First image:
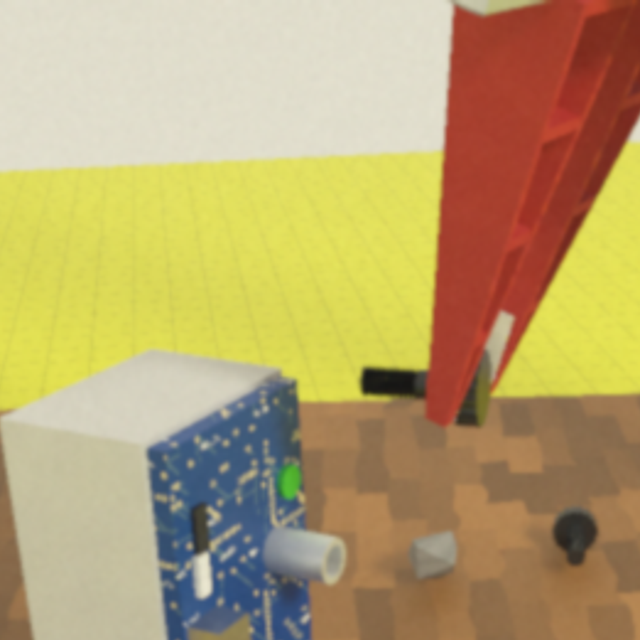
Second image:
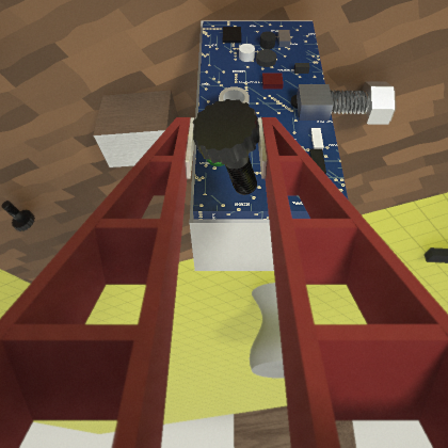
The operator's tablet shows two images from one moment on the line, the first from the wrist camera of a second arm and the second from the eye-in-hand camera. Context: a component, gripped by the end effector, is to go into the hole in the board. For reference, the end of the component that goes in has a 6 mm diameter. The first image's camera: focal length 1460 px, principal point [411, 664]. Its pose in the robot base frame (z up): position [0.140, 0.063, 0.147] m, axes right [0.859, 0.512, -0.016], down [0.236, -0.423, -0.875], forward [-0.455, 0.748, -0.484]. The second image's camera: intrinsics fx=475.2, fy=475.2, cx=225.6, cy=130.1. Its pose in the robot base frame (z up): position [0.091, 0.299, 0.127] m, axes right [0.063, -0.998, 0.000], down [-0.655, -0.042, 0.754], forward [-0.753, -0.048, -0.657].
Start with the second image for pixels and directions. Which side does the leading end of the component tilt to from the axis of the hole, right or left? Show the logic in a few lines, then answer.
Leading end at [245, 185]
20 mm back along its center line: [227, 133]
If it were straight, that would be at [248, 132]
The difference has a component of 21.4 px left
At about 4.63 px/mm, that's 21.4 / 4.63 = 4.6 mm
Its back end leans asin(4.6 / 20) = 13° that way, so its leading end points right
So: right
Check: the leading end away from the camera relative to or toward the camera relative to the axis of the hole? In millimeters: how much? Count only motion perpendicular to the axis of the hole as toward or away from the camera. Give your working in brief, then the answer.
The second image: leading end at [245, 185], hole at [234, 97]
The first image: leading end at [363, 380], hole at [334, 561]
Let g be the gap along the axis, d the offset away from the second image's camera, and s the offset to the right in the second image
s ≈ 4.1 mm
In the second image it looks -21.7 mm out along the axis: 0.71 g + 0.71 d - 0.01 s = -21.7
In the first image it looks -34.5 mm across the axis (down is positive): 0.9 d + 0.44 s = -34.5
Solving: g = 9.8 mm, d = -40.3 mm
So: 40.3 mm toward
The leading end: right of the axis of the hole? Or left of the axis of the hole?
right
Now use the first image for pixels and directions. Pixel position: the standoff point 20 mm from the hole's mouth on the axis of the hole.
[420, 579]
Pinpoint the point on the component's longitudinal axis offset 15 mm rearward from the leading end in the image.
[440, 385]
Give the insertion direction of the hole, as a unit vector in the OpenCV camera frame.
[-0.89, -0.21, 0.41]
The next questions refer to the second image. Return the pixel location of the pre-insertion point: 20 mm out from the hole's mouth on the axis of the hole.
[234, 47]
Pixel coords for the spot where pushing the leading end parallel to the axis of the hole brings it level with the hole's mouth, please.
[244, 206]
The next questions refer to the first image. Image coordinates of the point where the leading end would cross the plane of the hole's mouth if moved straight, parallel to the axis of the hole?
[319, 373]
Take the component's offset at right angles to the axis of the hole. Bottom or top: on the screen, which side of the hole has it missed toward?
top
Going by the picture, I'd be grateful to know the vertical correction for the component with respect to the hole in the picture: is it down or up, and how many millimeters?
Down, 35.8 mm
